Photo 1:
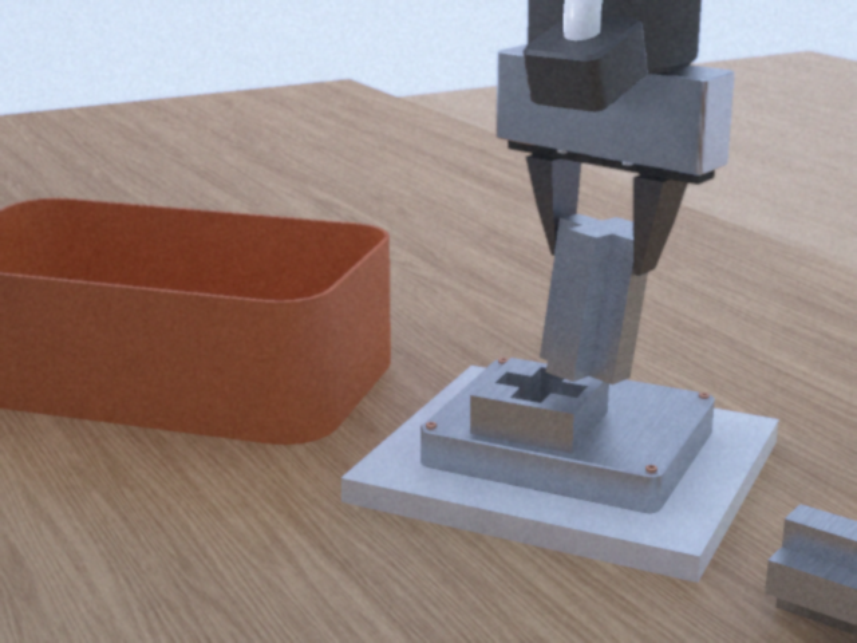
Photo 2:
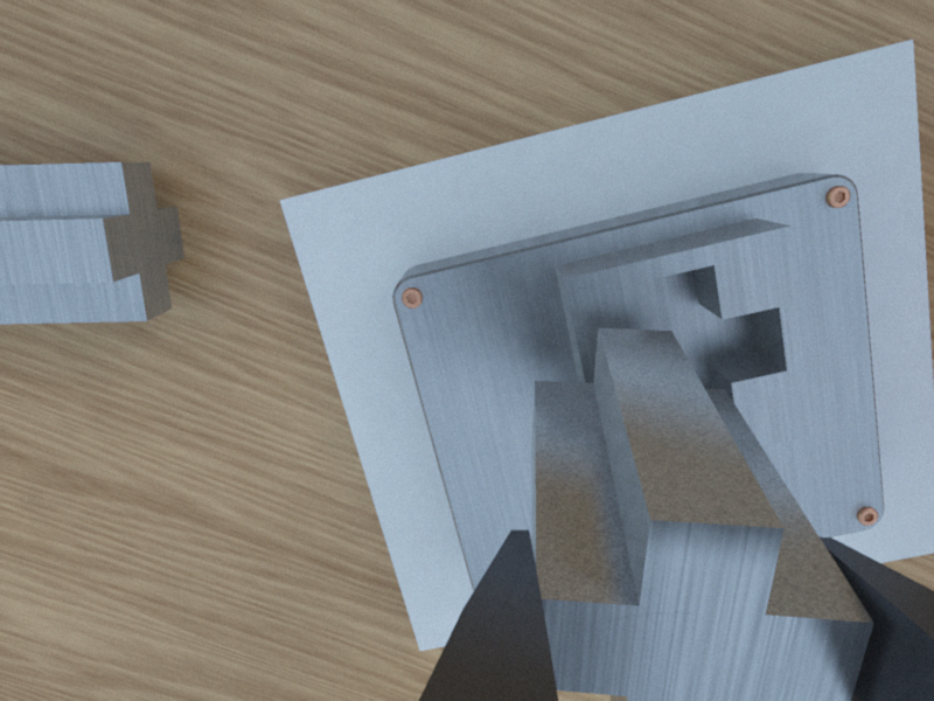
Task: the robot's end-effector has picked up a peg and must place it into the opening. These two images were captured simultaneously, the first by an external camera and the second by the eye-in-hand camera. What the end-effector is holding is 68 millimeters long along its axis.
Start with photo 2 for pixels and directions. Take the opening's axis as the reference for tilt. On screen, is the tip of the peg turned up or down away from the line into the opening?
up

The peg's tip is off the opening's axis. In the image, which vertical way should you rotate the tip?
Down

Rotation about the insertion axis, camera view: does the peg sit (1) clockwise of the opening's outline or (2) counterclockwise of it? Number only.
1

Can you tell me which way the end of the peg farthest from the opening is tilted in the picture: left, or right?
Left

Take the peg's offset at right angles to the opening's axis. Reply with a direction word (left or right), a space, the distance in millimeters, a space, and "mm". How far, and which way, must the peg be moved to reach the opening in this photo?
right 16.9 mm

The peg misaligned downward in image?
Yes

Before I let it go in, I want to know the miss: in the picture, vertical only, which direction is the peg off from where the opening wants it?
Down

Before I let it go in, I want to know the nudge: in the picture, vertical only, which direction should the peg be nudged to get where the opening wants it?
Up
